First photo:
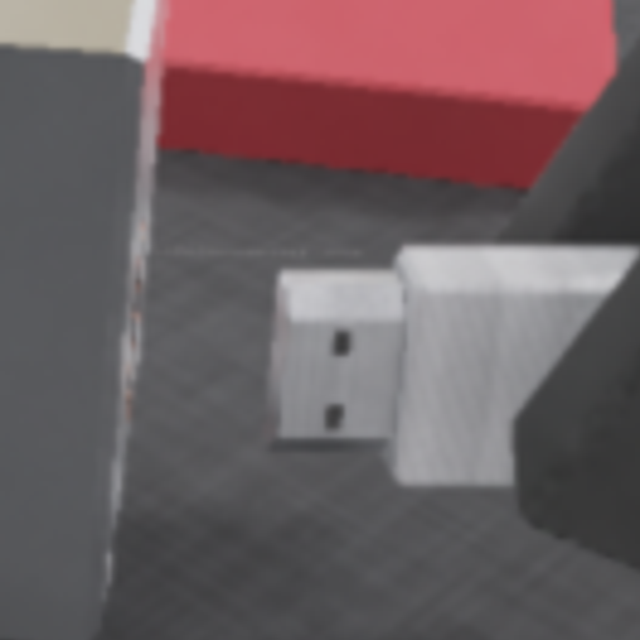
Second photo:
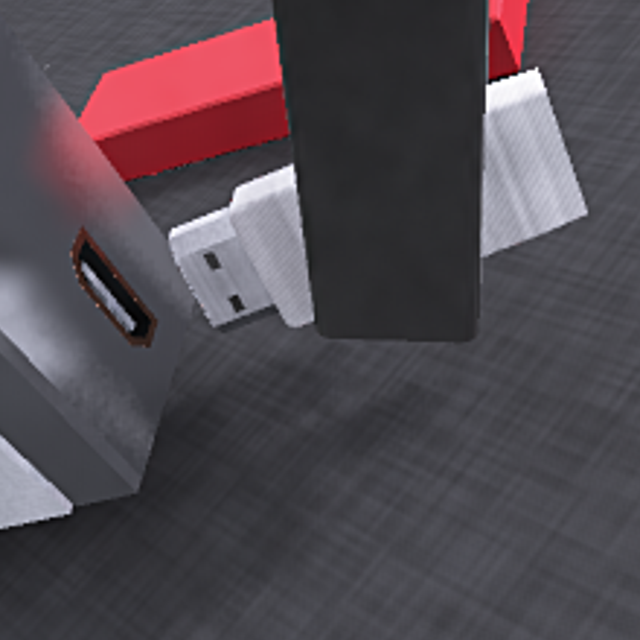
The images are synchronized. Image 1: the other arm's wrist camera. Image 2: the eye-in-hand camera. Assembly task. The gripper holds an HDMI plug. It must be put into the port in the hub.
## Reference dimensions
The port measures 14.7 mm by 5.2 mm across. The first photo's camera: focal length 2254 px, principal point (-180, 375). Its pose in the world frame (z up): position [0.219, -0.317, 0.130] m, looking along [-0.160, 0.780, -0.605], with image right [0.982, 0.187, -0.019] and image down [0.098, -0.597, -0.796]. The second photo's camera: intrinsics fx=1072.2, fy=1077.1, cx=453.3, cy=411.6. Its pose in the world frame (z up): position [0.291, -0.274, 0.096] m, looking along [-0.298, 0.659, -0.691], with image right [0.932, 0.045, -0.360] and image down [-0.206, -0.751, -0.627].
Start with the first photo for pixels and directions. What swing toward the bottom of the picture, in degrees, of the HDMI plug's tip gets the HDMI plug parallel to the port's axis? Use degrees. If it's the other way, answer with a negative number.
-5
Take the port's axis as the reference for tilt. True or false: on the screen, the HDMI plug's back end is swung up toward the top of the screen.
True
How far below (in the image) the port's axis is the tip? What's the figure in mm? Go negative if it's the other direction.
1.6
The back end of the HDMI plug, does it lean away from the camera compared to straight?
Yes
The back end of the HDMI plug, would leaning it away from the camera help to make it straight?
No
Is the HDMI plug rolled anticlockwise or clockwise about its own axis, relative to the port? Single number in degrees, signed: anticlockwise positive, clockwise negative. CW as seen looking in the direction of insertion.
-12
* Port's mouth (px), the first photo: (133, 332)
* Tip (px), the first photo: (275, 367)
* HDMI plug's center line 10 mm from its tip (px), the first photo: (407, 367)
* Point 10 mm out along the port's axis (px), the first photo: (266, 344)
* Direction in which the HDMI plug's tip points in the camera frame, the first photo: [-1.00, 0.00, 0.01]
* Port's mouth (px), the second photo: (114, 295)
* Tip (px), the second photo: (196, 286)
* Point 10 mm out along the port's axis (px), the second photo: (182, 275)
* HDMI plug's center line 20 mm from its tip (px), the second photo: (344, 228)
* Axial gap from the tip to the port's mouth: 10.9 mm
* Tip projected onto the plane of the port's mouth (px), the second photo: (121, 307)
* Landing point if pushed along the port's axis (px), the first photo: (131, 353)
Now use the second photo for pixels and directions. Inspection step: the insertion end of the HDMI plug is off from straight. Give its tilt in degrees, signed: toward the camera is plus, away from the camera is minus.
9°
